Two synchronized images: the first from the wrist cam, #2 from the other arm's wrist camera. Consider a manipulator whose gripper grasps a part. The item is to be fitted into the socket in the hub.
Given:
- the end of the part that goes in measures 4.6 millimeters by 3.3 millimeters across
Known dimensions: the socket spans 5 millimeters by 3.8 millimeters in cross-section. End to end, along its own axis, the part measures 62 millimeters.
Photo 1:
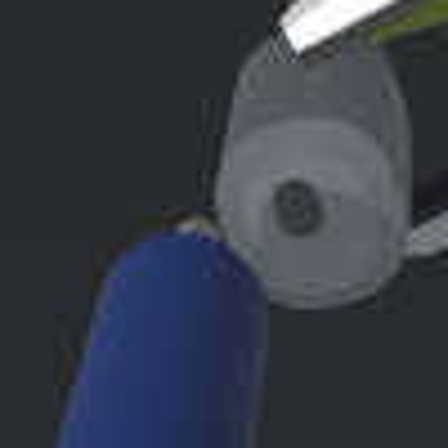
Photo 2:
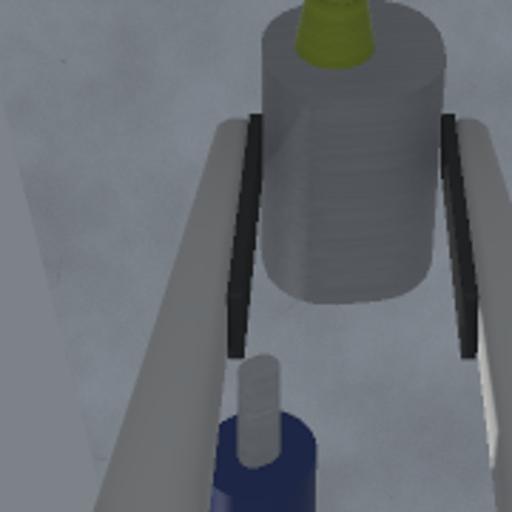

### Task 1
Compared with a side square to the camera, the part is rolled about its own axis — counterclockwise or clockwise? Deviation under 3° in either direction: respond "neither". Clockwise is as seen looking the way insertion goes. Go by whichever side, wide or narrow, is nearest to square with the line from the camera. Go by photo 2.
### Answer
clockwise
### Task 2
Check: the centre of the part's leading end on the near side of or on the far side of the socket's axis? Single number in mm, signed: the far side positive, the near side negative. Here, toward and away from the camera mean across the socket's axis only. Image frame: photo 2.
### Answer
+4
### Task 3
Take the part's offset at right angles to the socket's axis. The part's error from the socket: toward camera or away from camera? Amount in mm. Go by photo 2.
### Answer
Away from camera, 4 mm.
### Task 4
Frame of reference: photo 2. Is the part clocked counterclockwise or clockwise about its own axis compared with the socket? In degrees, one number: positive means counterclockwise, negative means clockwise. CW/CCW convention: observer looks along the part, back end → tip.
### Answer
-19
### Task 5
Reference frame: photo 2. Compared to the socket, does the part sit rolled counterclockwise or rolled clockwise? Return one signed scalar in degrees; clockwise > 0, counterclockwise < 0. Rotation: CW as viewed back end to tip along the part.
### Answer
+19
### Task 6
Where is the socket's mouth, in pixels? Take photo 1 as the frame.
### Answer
(298, 208)
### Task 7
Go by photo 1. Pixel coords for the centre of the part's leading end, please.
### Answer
(199, 246)
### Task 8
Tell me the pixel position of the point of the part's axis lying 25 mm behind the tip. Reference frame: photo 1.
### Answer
(166, 406)
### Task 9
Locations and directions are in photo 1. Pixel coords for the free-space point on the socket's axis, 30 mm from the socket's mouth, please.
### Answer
(278, 379)
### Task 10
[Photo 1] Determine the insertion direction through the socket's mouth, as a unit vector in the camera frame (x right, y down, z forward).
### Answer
[0.11, -0.30, 0.95]
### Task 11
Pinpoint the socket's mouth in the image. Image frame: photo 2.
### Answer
(328, 262)
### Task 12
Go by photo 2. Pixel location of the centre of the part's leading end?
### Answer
(259, 367)
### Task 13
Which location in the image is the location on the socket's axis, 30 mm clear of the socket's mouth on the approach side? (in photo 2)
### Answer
(321, 479)
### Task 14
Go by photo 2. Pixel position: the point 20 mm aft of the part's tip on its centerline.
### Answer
(258, 501)
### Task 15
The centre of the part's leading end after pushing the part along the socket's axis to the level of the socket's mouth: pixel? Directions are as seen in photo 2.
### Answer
(259, 234)
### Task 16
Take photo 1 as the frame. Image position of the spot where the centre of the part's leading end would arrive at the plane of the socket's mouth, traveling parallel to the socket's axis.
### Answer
(218, 154)
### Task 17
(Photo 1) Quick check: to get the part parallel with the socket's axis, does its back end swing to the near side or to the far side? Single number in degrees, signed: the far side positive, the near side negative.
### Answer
0
